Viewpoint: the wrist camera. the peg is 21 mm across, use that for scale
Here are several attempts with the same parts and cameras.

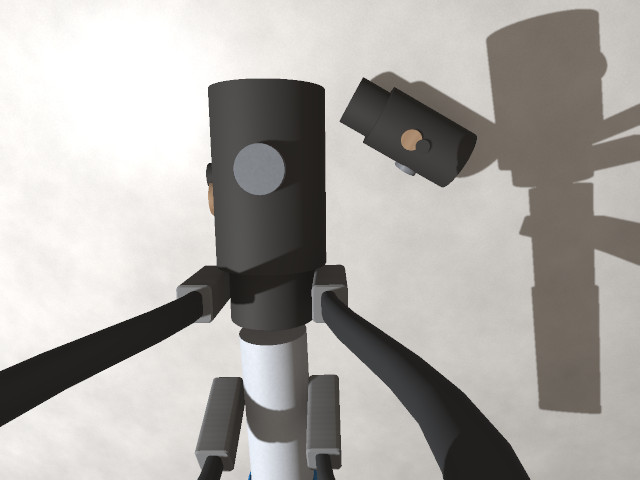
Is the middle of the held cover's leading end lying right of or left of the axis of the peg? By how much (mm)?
0.5 mm right
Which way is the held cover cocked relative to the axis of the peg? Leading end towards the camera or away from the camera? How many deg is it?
2.8 degrees towards
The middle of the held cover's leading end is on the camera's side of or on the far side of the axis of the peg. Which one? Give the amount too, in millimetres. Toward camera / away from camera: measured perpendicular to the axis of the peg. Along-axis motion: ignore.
3.3 mm to the far side
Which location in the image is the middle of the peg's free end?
(273, 330)
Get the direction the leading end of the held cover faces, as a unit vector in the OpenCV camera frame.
[0.01, 0.99, 0.16]

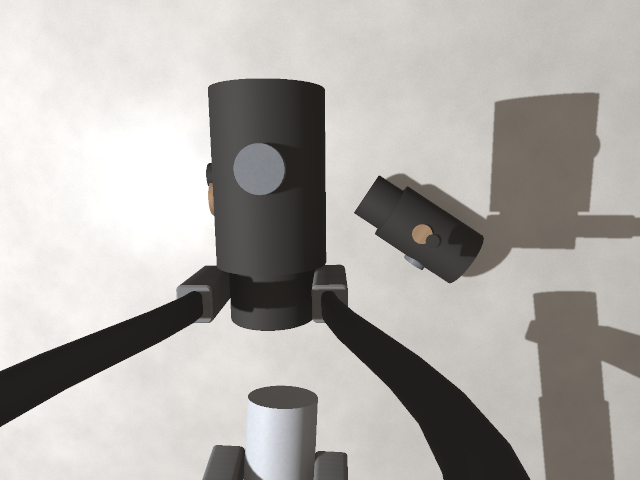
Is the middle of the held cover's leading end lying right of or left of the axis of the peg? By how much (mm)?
4.1 mm left
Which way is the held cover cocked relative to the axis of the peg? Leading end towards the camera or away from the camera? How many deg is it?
10.8 degrees away
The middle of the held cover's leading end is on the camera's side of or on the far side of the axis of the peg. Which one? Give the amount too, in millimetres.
7.3 mm to the far side
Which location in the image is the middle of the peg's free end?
(283, 396)
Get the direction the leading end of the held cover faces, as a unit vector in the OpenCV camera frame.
[0.01, 0.99, 0.16]

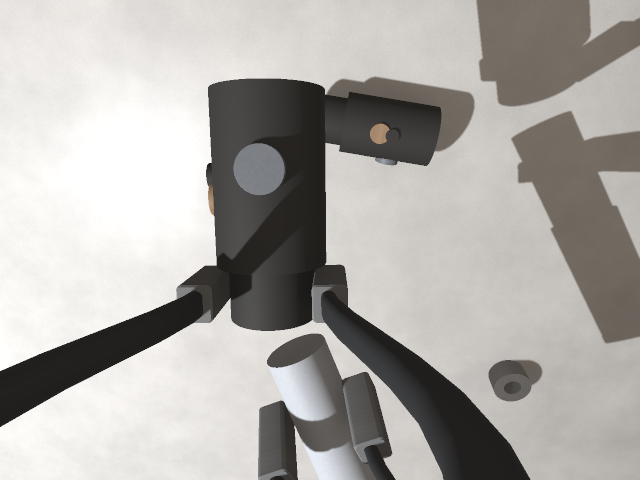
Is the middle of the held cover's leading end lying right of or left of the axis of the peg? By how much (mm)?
2.2 mm left
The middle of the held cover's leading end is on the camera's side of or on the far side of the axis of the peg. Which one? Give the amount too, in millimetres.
5.3 mm to the camera's side
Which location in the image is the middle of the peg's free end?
(295, 349)
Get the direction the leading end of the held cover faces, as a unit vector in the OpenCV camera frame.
[0.01, 0.99, 0.16]

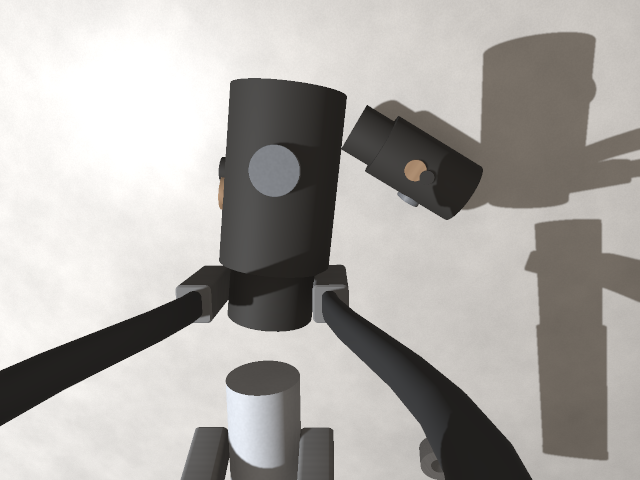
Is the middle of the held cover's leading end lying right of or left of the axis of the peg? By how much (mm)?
2.6 mm right
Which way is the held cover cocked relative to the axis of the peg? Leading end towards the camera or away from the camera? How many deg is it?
1.4 degrees away
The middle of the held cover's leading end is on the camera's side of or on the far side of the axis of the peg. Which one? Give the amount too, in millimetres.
16.6 mm to the far side
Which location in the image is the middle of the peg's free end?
(263, 376)
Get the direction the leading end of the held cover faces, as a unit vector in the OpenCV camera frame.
[-0.10, 0.98, 0.17]

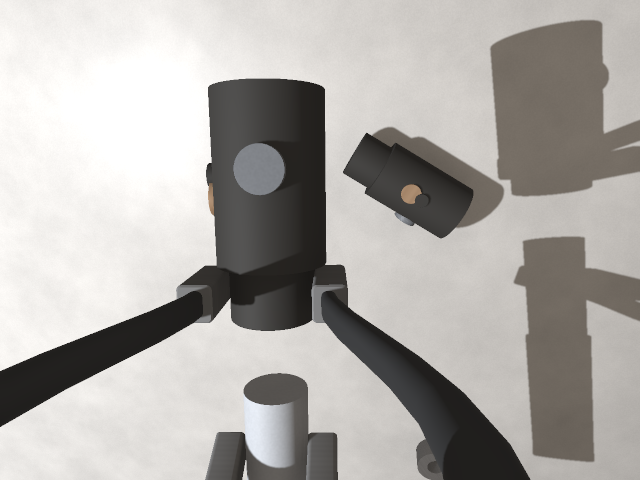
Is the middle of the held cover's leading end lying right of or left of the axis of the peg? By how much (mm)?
0.0 mm
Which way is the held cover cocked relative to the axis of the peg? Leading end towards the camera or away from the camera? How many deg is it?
0.0 degrees
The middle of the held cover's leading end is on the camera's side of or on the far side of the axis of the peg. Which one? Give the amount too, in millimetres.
0.0 mm
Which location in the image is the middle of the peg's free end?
(275, 388)
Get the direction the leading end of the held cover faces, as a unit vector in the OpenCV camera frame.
[0.01, 0.99, 0.16]

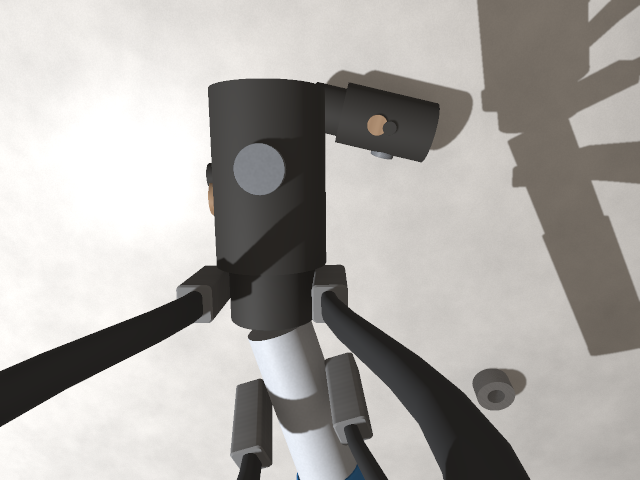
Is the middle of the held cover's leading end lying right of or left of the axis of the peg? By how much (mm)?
0.5 mm left
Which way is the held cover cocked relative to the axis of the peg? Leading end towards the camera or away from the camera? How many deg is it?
4.2 degrees away
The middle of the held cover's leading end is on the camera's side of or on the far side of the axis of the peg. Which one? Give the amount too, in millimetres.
1.7 mm to the camera's side
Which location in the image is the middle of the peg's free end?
(278, 325)
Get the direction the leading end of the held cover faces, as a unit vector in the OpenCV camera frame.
[0.01, 0.99, 0.16]

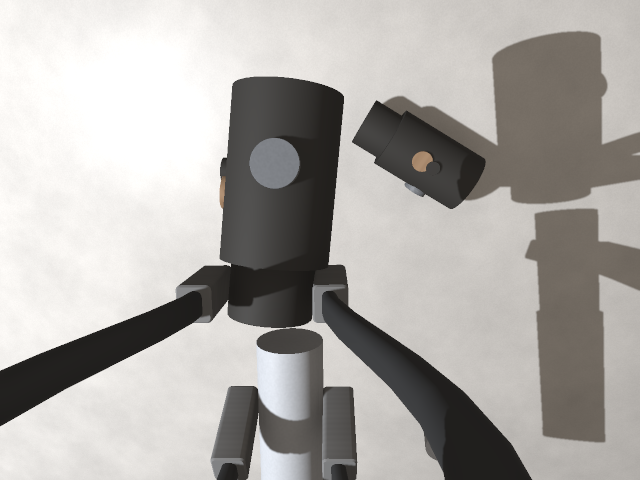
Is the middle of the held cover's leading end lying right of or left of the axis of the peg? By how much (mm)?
6.0 mm left
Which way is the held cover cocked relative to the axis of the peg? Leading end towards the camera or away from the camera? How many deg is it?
4.1 degrees towards
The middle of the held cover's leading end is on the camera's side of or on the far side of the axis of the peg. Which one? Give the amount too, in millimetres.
1.9 mm to the far side
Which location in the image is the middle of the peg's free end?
(289, 340)
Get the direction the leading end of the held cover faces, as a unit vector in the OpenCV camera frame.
[-0.09, 0.99, 0.08]

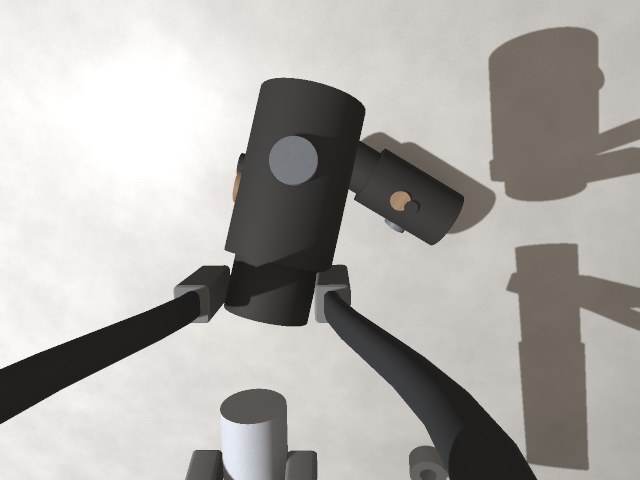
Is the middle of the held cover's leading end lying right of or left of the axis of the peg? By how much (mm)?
4.8 mm right
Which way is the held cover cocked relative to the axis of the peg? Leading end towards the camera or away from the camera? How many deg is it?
7.9 degrees towards
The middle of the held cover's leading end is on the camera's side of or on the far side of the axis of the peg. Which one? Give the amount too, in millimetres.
2.1 mm to the far side
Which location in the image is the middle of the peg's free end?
(253, 405)
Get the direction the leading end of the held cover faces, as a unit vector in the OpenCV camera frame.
[-0.22, 0.98, -0.01]
